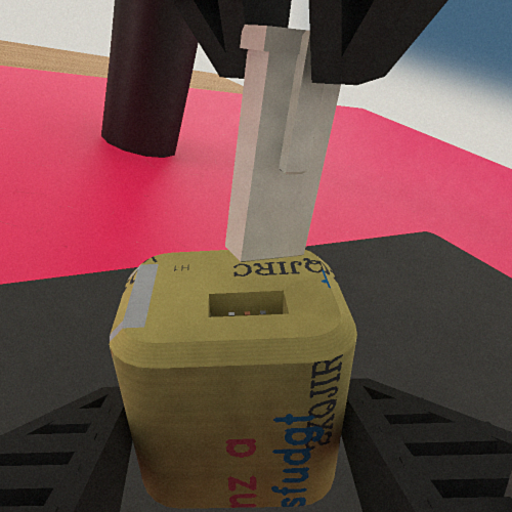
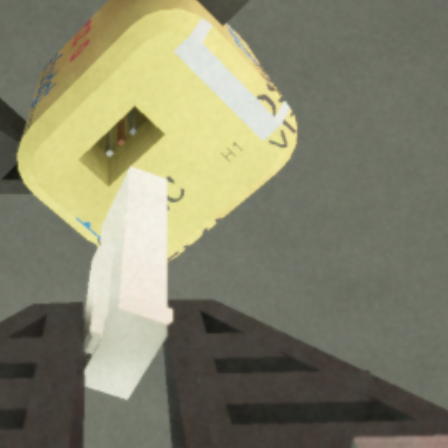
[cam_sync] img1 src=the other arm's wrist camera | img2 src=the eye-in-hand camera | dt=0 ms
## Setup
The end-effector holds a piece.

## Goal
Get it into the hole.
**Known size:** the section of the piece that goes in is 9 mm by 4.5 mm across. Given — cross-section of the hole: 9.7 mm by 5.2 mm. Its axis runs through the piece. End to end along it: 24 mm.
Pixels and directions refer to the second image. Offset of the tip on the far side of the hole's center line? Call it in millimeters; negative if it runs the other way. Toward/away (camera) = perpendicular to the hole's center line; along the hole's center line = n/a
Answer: 5.0

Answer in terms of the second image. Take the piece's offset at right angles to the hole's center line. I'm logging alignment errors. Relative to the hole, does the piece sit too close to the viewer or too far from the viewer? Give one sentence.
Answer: It sits too far from the viewer.

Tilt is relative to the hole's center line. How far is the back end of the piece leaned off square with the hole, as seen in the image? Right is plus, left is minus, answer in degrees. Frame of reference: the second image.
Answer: -4°

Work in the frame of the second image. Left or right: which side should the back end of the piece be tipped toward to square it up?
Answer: Right

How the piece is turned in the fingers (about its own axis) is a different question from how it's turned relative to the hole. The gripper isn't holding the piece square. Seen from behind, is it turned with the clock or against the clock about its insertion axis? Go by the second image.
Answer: It's turned with the clock.

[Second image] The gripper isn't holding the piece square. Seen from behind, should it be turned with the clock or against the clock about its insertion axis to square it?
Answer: It should be turned against the clock.

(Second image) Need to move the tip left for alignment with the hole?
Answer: Yes

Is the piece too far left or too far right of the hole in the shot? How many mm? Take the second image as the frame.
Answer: Right, 1.1 mm

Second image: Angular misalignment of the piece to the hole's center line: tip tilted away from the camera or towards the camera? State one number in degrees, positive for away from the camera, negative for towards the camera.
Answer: -8

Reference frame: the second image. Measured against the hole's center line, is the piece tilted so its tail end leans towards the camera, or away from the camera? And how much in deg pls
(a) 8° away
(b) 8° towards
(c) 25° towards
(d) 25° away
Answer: a

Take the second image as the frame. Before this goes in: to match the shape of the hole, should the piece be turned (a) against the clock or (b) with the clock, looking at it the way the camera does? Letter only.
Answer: b
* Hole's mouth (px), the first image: [247, 303]
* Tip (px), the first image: [264, 252]
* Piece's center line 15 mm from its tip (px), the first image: [284, 127]
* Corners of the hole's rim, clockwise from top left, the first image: [208, 293], [283, 290], [289, 313], [208, 317]
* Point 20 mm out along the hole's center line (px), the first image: [244, 138]
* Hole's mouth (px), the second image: [121, 147]
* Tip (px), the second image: [134, 201]
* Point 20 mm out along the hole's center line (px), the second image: [124, 228]
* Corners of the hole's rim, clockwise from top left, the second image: [77, 159], [134, 105], [165, 134], [108, 187]
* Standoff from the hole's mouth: 4.7 mm
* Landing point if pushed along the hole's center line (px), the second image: [132, 184]
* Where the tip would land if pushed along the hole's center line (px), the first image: [263, 283]

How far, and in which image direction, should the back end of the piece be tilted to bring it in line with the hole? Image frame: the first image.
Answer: 8° to the left

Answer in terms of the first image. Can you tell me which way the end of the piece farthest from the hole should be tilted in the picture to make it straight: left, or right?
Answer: Left

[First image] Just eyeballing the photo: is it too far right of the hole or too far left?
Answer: It's too far right.

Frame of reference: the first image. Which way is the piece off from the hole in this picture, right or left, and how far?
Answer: Right, 2.2 mm
